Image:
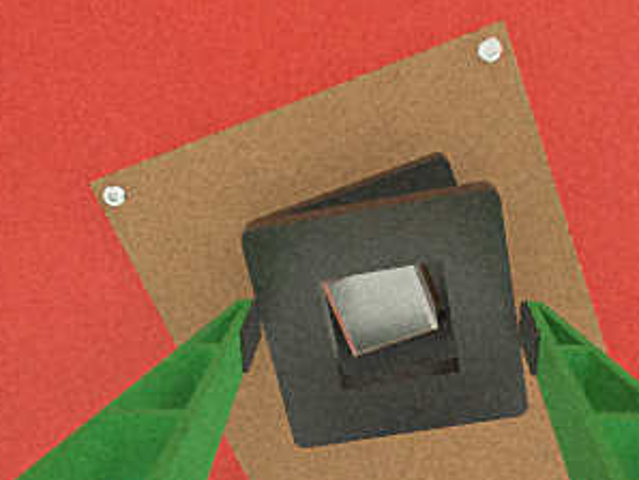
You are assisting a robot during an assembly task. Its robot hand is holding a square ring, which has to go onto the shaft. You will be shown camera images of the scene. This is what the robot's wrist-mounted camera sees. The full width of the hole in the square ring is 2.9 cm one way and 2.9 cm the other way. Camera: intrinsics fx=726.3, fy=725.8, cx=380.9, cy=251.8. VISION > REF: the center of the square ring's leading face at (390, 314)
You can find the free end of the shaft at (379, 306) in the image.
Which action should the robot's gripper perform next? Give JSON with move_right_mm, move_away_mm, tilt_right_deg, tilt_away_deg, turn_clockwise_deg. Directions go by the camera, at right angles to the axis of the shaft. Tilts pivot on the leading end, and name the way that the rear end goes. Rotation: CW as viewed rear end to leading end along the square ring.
{"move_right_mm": -2.8, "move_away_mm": 3.2, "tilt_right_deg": 0, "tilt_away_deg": 0, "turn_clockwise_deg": -11}
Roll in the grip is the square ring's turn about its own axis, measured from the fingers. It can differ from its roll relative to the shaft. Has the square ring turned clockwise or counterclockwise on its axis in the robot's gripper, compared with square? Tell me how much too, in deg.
Counterclockwise, 10.6°
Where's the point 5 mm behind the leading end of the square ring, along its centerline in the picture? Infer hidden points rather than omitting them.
(390, 323)
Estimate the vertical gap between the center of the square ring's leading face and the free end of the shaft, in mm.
11 mm
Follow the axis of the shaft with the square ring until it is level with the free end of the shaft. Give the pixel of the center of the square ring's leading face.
(390, 295)
